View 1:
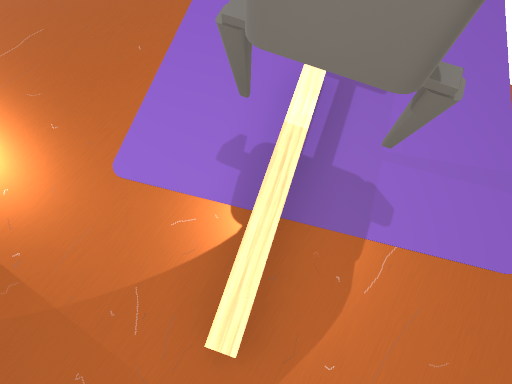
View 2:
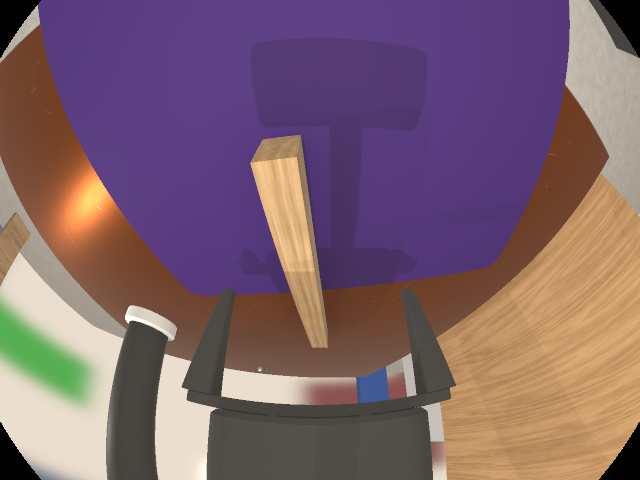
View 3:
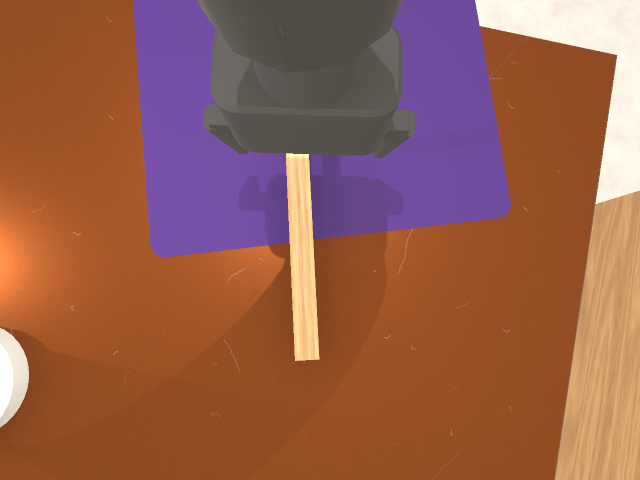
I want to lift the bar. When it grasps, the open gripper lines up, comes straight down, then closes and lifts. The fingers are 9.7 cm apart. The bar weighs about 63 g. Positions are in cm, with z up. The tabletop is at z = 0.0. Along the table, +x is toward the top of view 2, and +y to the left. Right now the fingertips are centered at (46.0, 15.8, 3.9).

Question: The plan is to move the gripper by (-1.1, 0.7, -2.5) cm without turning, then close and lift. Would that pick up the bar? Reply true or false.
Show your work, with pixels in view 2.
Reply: Open fingertips: (237, 267) and (379, 267)
Their height above the table: 1.4 cm
Way in: clear.
The fingers overlap it by 1.1 cm from their tips.
Width at the pads: 1.8 cm
Once gripped, the pads press on it head-on.
Weight: about 63 g
Center of mass: (308, 290), 3.1 cm horizontally from the middle of where it's gripped
The pads can hold that.
Answer: true

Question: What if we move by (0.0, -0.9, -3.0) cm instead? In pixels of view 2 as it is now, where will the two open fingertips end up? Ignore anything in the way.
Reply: (257, 252) and (403, 251)

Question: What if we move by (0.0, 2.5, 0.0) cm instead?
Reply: (198, 289) and (359, 292)

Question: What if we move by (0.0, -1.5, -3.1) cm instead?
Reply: (266, 250) and (411, 249)

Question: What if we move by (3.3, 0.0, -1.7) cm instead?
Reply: (225, 230) and (410, 229)

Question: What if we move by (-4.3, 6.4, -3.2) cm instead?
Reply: (191, 282) and (298, 286)

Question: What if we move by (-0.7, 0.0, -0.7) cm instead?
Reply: (240, 286) and (395, 286)

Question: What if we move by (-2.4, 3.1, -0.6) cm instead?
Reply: (207, 299) and (345, 303)

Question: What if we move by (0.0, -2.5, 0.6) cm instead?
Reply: (275, 301) and (440, 295)
